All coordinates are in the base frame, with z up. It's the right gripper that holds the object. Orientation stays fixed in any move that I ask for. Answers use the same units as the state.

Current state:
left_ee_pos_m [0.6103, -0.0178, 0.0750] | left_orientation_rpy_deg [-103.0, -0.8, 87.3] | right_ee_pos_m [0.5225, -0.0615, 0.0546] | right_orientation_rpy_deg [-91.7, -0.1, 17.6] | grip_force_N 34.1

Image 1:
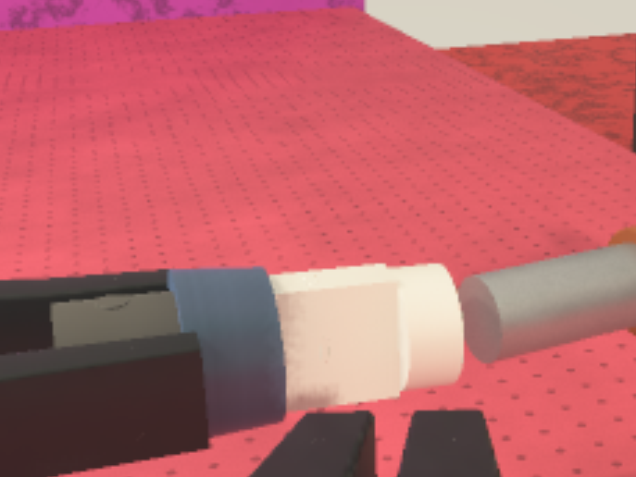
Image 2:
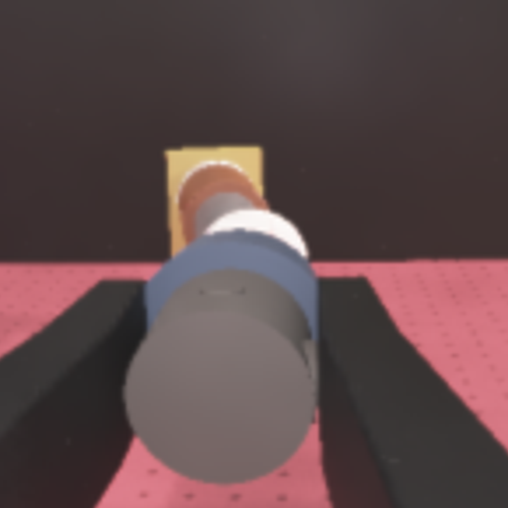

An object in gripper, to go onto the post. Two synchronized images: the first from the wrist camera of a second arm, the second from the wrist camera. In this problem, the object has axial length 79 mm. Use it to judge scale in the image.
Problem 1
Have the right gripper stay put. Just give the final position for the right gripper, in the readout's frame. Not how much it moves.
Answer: [0.5225, -0.0615, 0.0546]
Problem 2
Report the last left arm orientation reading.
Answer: [-103.0, -0.8, 87.3]
